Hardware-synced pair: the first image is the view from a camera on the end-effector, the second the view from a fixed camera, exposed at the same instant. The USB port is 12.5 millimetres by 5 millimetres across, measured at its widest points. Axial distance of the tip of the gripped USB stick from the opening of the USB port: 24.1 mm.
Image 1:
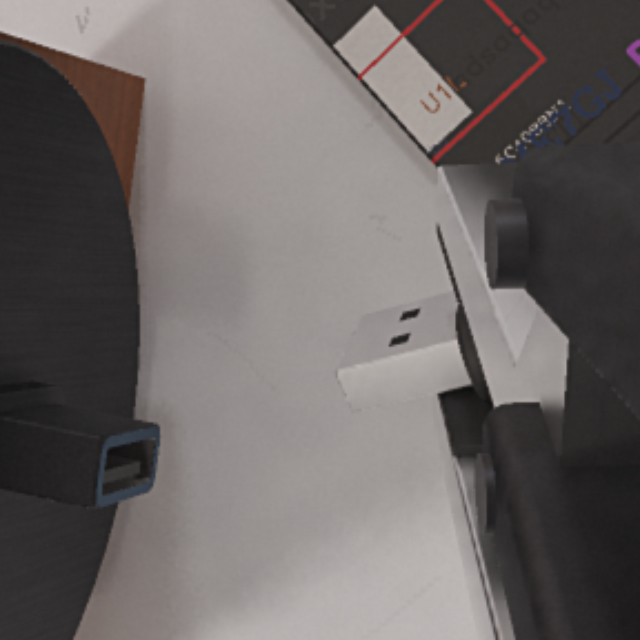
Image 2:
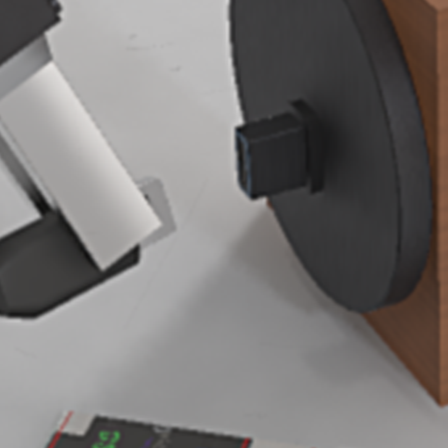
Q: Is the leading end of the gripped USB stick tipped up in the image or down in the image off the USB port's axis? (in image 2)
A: Up

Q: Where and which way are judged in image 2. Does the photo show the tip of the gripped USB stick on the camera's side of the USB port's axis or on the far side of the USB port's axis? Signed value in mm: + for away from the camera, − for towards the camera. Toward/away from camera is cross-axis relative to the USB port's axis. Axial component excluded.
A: -15.9

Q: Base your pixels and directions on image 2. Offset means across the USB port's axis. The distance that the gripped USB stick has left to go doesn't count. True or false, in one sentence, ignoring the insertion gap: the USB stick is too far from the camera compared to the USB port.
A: False, it is not too far from the camera.

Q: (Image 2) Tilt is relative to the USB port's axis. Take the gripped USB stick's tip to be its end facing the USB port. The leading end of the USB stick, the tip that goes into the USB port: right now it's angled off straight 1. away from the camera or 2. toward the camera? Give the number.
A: 1

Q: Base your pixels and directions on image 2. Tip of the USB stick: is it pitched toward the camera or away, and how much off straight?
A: Away, 21°

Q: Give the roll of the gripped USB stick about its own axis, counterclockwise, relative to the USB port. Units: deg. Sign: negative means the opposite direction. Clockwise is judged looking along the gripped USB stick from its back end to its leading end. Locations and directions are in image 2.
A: 25

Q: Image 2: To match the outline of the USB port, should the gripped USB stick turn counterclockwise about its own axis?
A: No
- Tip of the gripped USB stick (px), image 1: [356, 363]
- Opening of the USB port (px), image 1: [129, 465]
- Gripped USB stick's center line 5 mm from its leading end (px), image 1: [406, 350]
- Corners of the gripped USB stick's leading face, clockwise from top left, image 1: [360, 314], [377, 355], [351, 414], [333, 371]
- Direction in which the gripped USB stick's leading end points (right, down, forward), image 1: [-0.85, 0.24, 0.47]
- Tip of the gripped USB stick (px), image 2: [162, 203]
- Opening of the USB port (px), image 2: [242, 164]
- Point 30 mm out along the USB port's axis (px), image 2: [111, 200]
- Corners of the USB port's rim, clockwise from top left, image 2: [236, 133], [245, 144], [248, 194], [239, 183]
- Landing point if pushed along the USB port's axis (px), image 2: [270, 172]
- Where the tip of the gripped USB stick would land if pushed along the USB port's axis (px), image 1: [123, 324]

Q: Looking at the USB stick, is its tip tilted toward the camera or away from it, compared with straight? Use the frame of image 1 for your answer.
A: away
